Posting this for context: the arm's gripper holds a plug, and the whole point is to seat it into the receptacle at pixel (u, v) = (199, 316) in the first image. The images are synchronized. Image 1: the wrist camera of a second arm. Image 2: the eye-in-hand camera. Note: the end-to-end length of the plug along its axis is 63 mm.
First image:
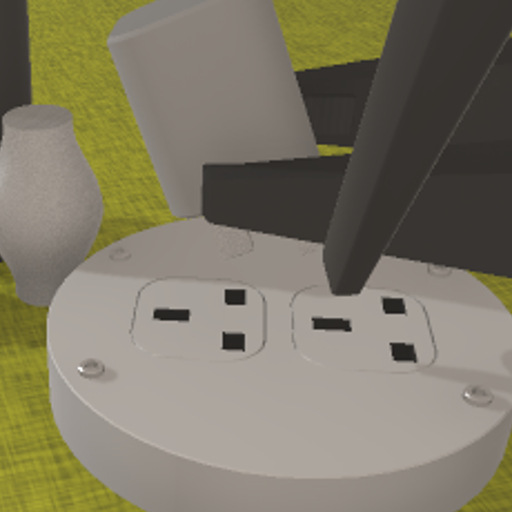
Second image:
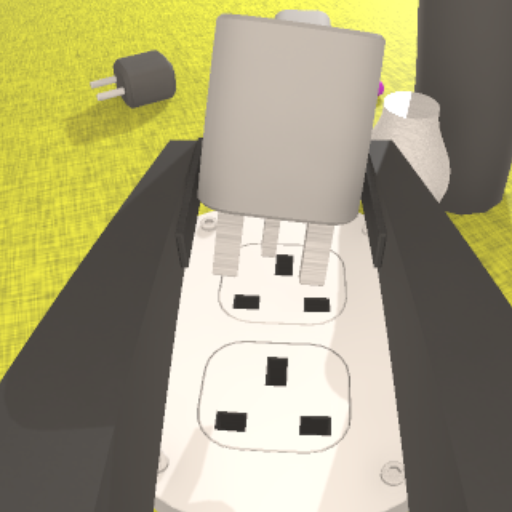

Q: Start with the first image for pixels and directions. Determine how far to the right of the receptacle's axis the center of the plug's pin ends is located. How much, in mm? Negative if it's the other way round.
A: 16.2
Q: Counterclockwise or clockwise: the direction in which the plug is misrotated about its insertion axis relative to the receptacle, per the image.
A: counterclockwise
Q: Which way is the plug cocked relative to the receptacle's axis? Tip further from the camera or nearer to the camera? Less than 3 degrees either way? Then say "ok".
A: nearer
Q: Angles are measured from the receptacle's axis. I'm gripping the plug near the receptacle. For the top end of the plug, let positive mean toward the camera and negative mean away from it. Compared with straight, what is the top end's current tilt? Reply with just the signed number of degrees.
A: -6
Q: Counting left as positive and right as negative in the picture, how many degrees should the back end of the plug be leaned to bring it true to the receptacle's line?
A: -22°
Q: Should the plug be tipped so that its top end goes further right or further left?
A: right
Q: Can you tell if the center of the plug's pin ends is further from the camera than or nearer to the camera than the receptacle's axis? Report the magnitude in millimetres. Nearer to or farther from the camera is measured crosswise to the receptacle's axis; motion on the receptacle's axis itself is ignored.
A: 3.1 mm nearer
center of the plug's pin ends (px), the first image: (267, 244)
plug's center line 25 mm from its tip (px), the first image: (236, 153)
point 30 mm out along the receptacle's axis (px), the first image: (204, 218)
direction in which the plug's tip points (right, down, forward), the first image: [0.39, 0.85, 0.37]
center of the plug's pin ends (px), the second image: (268, 263)
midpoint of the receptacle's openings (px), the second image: (283, 281)
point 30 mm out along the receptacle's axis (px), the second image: (283, 211)
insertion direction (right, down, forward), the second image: [0.00, 0.84, 0.54]
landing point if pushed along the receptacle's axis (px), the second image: (269, 319)
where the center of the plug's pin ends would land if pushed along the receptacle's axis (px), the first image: (259, 326)
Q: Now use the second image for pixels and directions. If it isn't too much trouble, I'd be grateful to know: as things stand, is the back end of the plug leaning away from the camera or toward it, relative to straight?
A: Away
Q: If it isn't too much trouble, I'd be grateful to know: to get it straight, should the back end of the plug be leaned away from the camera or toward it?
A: Toward
